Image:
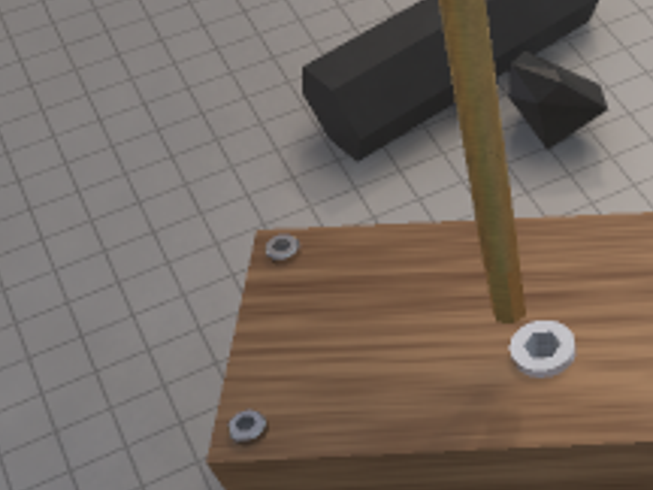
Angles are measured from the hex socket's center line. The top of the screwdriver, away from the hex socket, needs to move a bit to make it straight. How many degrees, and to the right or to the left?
3° to the left

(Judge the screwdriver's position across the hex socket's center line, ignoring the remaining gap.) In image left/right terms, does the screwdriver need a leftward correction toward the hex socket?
No

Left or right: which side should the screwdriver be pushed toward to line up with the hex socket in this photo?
right

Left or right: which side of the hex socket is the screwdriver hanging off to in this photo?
left

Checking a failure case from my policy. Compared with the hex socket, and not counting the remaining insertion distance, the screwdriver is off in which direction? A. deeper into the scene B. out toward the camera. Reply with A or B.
B

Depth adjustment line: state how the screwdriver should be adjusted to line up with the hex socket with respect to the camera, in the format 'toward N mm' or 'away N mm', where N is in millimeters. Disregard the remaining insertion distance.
away 1 mm

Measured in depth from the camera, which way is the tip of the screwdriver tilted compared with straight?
Toward the camera

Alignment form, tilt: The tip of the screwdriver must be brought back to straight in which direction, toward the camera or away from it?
The tip must be brought back 4° away from the camera.

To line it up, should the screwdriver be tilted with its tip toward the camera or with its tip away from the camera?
Tilt it 4° with its tip away from the camera.
